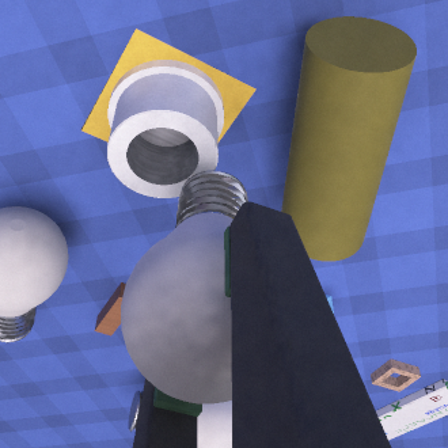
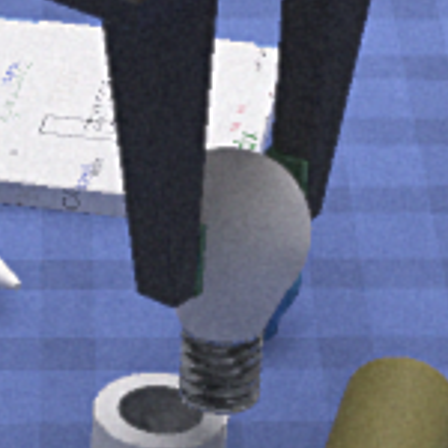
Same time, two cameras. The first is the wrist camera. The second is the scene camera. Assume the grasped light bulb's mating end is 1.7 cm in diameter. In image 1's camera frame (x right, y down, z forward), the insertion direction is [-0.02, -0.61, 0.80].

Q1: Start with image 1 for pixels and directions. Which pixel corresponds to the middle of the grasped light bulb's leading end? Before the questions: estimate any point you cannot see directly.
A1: (213, 196)

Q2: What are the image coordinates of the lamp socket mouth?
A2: (162, 157)

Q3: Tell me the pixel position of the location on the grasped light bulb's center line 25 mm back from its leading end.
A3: (209, 268)

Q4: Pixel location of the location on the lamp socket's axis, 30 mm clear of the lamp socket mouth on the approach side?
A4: (154, 243)

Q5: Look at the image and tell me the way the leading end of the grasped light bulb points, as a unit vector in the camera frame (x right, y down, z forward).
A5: [0.03, -0.55, 0.84]

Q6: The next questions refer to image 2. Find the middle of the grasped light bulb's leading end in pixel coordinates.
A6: (219, 395)

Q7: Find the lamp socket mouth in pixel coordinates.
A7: (160, 409)

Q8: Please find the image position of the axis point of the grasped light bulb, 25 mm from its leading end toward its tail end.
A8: (224, 285)

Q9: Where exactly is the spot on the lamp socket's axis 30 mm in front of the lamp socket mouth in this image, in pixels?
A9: (170, 286)

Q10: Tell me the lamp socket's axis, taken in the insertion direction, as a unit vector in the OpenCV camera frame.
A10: [-0.08, 0.79, 0.61]

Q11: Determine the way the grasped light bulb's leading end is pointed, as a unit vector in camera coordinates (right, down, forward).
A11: [-0.05, 0.84, 0.54]

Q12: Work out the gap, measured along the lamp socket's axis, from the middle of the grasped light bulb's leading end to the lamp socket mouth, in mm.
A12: 9.4 mm

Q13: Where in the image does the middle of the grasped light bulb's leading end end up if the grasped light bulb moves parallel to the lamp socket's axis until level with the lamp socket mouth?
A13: (215, 433)

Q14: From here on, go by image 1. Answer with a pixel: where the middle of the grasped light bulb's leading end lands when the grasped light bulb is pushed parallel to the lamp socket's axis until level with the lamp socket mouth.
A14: (213, 172)

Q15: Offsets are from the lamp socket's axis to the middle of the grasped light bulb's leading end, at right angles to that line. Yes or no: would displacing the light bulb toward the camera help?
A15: Yes

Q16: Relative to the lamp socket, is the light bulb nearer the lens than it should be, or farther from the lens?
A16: Farther

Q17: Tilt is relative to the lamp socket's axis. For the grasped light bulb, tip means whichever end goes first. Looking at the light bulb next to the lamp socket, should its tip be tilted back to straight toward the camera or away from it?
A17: Its tip should be tilted back toward the camera.

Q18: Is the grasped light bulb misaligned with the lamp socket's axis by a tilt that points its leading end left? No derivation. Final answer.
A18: no

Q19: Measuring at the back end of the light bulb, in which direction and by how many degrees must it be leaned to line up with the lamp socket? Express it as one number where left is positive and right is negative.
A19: -3°
